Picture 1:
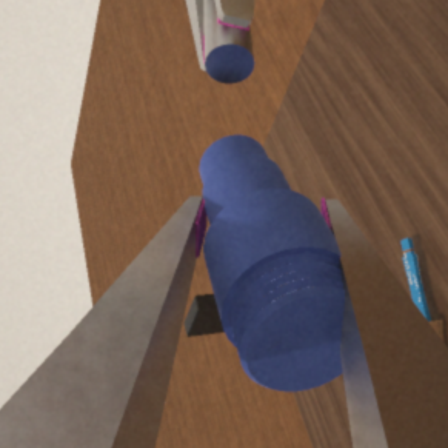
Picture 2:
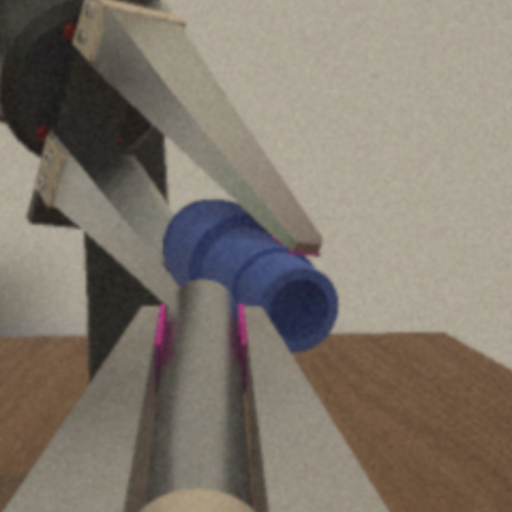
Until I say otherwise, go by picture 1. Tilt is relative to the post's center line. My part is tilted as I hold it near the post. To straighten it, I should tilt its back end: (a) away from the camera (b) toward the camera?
a
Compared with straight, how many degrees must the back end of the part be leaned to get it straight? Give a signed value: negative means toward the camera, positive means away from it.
+15°
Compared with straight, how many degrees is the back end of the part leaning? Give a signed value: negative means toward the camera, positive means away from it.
-15°
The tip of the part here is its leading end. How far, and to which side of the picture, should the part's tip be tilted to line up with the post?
10° to the right
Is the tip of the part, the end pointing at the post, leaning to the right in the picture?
No
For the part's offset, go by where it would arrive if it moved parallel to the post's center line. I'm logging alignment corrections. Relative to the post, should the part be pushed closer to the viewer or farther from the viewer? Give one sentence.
It should be pushed closer to the viewer.
